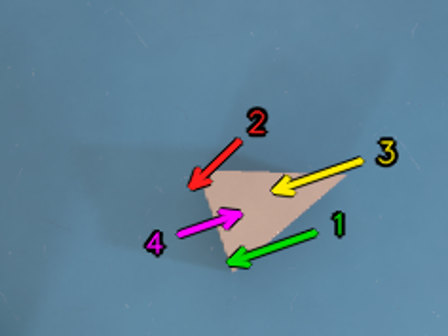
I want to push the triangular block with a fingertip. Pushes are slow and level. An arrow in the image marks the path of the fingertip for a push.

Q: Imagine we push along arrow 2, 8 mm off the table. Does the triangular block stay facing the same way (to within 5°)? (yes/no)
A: no
